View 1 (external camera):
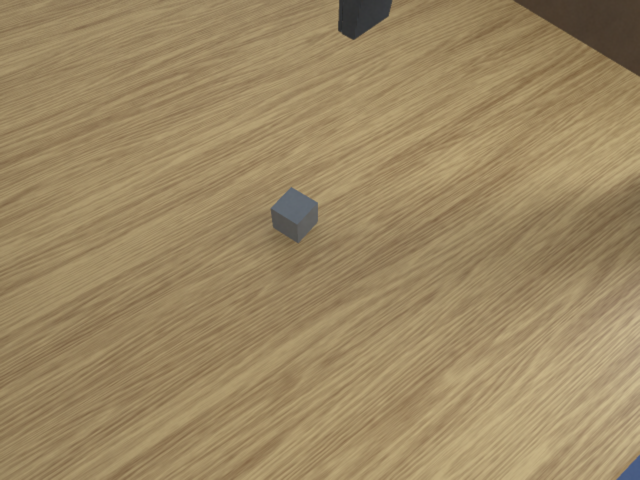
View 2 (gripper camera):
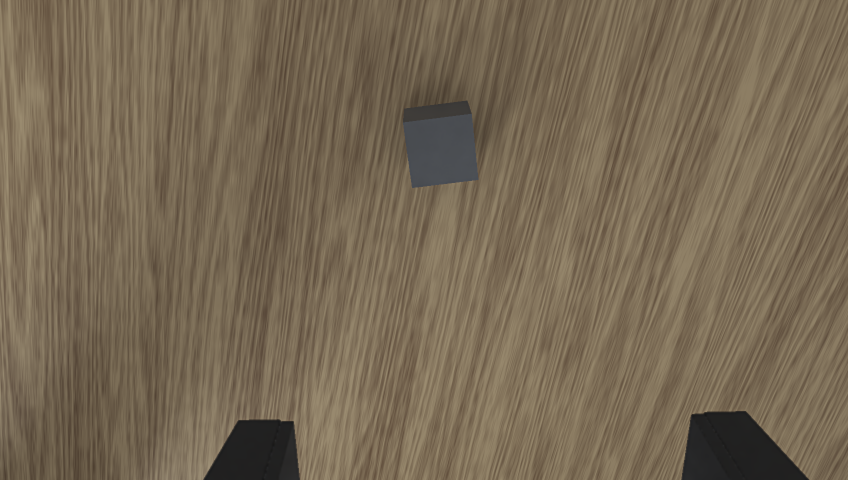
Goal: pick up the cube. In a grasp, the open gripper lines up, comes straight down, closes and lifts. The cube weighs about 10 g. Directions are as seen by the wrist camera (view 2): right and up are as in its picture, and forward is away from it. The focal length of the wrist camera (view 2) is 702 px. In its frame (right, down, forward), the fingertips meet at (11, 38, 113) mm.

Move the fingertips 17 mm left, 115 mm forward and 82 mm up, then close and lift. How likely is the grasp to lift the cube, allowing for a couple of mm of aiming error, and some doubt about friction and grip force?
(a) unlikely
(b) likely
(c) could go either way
c
